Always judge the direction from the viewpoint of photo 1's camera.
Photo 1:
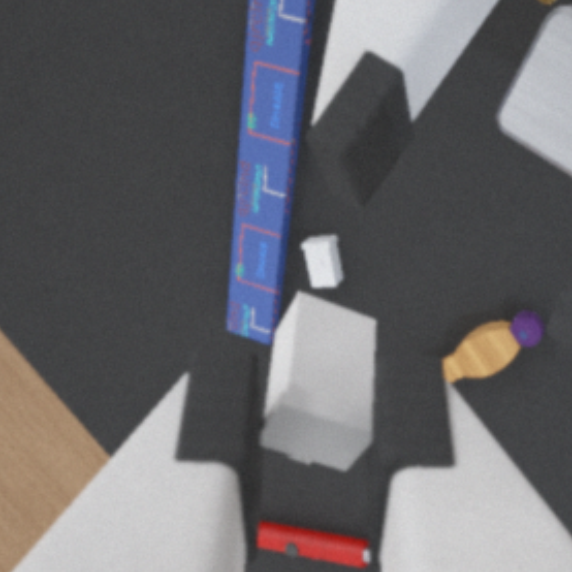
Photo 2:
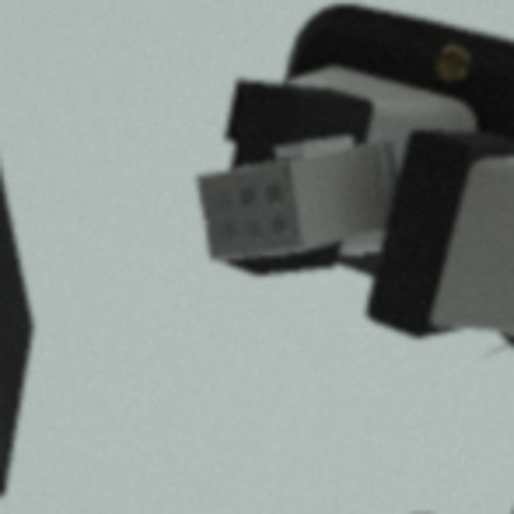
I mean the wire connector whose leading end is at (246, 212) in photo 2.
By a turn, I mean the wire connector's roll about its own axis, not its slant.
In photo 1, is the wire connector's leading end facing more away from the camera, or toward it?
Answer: Away
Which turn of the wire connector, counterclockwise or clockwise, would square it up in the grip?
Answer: Counterclockwise
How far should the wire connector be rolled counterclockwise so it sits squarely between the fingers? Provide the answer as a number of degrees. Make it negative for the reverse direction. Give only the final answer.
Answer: 23
